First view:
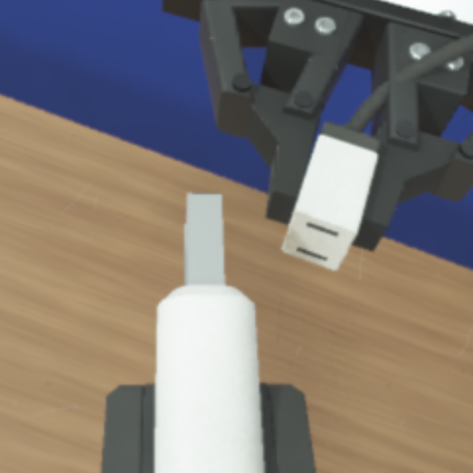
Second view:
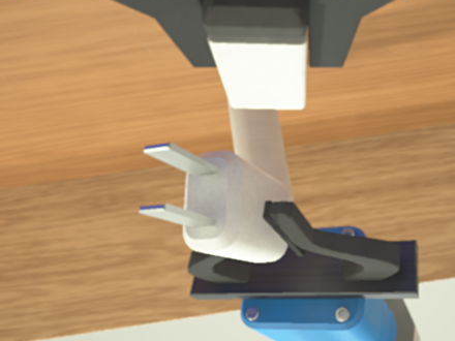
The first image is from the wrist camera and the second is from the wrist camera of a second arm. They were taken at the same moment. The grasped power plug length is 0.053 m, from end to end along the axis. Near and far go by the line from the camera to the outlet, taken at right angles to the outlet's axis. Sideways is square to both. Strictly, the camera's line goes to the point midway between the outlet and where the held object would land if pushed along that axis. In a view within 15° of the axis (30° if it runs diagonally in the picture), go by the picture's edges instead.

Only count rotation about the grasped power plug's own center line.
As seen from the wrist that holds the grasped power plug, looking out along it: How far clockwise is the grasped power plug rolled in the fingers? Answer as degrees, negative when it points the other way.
0
